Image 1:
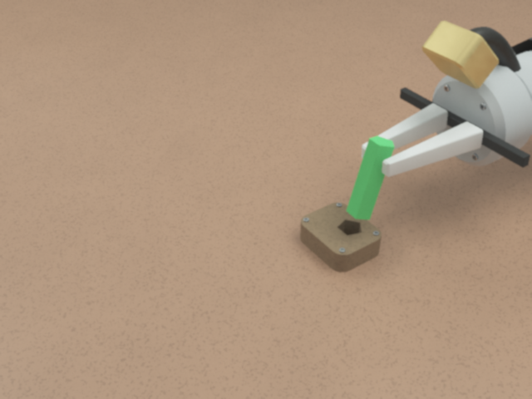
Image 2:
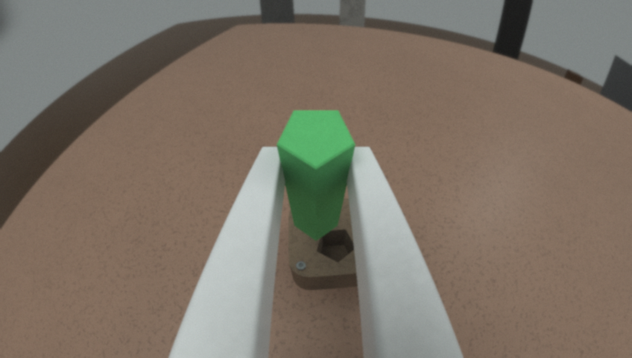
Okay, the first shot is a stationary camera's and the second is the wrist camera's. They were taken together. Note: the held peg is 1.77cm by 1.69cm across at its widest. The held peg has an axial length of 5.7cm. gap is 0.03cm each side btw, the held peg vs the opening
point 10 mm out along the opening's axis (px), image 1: [351, 216]
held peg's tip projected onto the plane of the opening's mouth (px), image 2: [317, 242]
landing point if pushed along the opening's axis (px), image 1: [356, 234]
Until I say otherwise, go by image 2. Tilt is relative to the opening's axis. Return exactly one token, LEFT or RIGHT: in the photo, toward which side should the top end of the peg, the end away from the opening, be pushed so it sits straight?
LEFT
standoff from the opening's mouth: 18.7 mm
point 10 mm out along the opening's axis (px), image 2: [336, 232]
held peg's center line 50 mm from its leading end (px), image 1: [379, 150]
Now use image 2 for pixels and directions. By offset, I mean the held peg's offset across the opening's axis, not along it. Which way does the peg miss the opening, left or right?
left
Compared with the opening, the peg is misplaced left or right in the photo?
Left
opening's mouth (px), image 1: [350, 227]
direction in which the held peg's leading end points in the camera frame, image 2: [0.00, 0.48, 0.88]
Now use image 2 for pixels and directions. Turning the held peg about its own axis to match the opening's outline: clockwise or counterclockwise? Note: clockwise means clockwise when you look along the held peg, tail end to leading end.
counterclockwise
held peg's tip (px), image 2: [315, 219]
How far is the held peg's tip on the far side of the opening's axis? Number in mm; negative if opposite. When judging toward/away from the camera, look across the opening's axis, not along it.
0.8
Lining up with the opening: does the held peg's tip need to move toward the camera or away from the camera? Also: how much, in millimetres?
toward, 0.8 mm
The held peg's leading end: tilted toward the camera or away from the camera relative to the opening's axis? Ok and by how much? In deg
away, 16°
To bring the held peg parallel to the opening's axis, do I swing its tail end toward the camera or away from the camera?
away
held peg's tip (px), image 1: [358, 214]
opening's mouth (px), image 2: [335, 244]
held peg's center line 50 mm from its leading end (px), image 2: [315, 150]
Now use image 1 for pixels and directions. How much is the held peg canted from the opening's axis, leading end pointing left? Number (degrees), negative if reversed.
11
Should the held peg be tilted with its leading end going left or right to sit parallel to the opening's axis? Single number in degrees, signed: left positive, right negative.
-11
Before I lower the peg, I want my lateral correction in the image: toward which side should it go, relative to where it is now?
The left.
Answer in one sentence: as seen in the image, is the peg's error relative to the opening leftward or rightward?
Its error is rightward.
